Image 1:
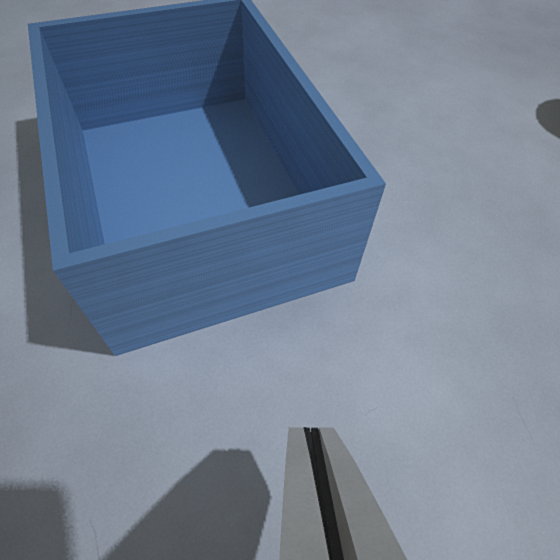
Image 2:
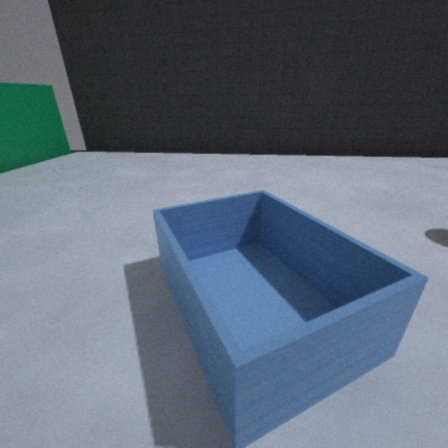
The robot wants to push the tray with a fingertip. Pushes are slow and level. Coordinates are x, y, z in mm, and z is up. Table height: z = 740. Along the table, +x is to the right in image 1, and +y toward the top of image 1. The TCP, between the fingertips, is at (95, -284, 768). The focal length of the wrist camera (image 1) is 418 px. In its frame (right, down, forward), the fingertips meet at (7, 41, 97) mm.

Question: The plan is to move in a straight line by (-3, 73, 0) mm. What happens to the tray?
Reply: It slides, and turns counterclockwise by about 10° (seen from above).

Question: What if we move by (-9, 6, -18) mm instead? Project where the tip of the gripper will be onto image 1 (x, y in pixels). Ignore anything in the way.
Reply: (269, 446)

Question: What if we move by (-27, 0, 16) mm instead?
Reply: (179, 438)

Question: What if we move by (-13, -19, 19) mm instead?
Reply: (248, 551)

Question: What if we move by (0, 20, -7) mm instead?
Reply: (304, 385)

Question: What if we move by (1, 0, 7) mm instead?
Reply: (318, 448)
